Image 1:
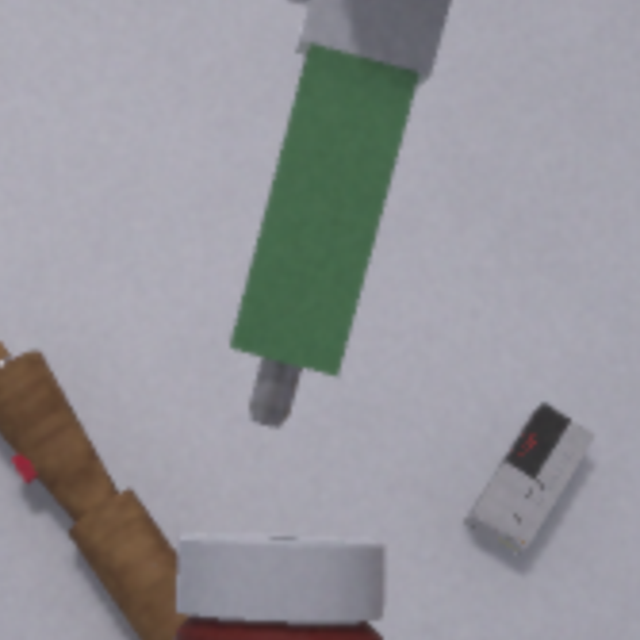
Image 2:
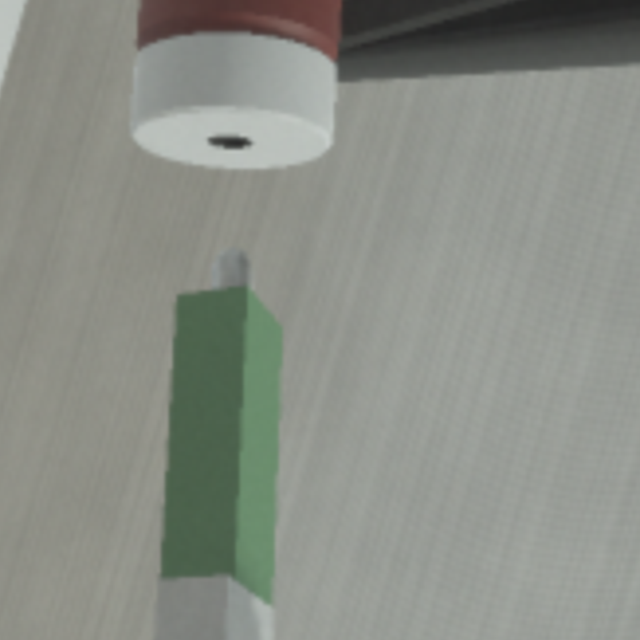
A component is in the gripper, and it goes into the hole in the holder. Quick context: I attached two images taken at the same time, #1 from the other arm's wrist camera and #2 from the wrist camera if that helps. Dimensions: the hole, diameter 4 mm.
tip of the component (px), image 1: [265, 424]
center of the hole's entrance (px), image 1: [282, 537]
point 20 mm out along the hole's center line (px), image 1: [289, 299]
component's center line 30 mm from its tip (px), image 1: [359, 70]
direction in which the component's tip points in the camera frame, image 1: [-0.25, 0.96, 0.10]
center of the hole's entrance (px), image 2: [230, 142]
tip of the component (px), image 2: [233, 254]
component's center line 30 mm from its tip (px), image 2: [217, 588]
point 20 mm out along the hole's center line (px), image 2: [214, 373]
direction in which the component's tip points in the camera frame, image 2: [0.06, -0.96, 0.28]
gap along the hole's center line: 9.4 mm
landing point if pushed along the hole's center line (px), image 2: [240, 147]
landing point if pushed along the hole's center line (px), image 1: [262, 536]
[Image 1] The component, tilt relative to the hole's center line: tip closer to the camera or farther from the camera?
farther
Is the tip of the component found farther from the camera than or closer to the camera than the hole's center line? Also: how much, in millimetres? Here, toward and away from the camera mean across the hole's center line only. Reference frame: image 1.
closer, 0.4 mm
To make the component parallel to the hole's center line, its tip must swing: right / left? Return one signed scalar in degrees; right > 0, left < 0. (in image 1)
+13
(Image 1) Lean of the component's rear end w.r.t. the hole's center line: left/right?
right
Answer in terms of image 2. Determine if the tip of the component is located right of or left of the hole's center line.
right
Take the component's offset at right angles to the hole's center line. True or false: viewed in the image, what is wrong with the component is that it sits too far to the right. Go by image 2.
True
